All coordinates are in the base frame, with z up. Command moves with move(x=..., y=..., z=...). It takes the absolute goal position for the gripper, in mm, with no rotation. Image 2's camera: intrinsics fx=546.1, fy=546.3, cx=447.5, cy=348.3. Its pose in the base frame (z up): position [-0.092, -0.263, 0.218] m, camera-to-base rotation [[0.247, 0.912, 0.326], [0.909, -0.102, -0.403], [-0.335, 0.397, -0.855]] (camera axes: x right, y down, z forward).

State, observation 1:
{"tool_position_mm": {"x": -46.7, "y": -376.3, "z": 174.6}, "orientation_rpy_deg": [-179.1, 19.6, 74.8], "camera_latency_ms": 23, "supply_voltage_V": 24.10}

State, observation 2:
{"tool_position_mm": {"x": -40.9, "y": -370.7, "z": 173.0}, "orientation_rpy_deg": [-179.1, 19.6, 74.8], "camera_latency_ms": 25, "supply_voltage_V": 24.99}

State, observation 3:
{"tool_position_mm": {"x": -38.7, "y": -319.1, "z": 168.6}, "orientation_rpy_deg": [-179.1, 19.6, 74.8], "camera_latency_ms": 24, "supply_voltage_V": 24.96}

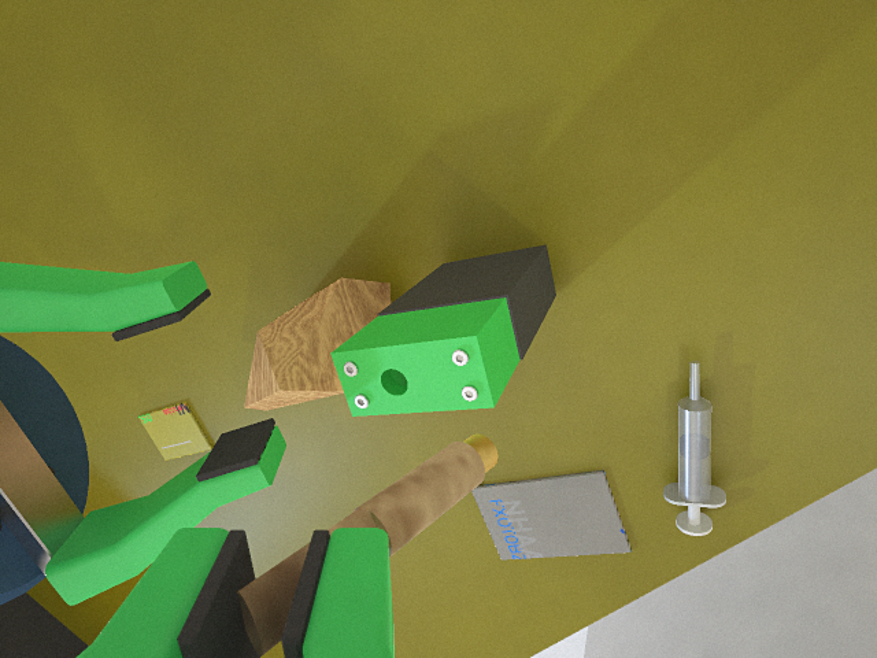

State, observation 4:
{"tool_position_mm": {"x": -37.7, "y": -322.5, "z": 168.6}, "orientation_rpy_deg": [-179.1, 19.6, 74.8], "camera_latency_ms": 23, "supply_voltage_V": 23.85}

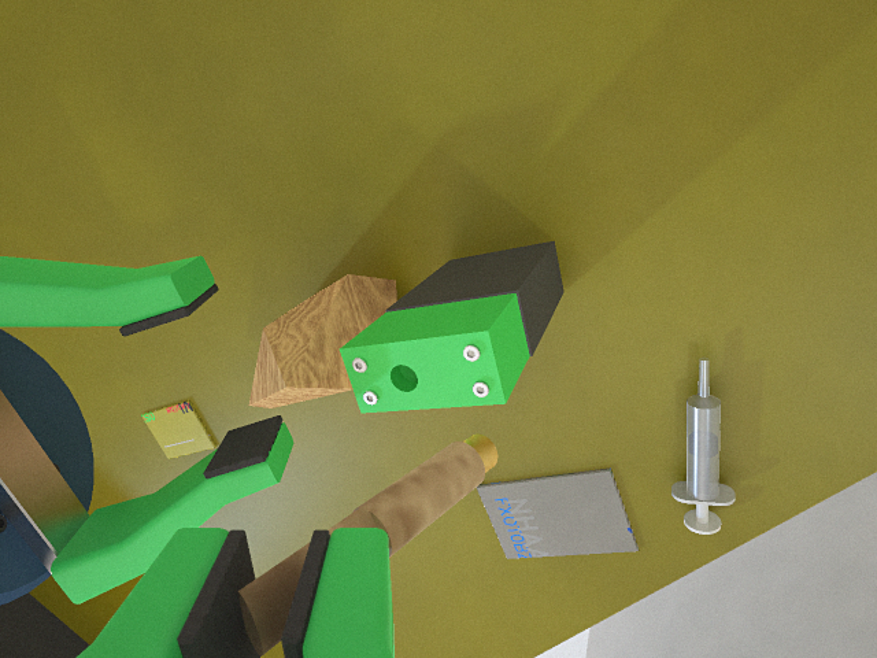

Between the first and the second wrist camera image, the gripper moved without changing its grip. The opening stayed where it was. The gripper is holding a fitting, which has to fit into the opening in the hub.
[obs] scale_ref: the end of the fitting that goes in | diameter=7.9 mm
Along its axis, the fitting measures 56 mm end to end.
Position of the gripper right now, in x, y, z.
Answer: {"x": -37.7, "y": -322.5, "z": 168.6}

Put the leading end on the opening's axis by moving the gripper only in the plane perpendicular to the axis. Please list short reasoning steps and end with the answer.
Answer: Now at {"x": -37.7, "y": -322.5, "z": 168.6}
Move by {"x": -6.2, "y": -30.1, "z": 0.0}
x: -37.7 - 6.2 = -43.9
y: -322.5 - 30.1 = -352.6
z: 168.6 + 0.0 = 168.6
=> move(x=-43.9, y=-352.6, z=168.6)

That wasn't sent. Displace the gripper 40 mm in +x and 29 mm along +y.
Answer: move(x=2.3, y=-293.5, z=168.6)

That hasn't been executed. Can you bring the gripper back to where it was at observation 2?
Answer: move(x=-40.9, y=-370.7, z=173.0)

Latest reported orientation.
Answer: [-179.1, 19.6, 74.8]
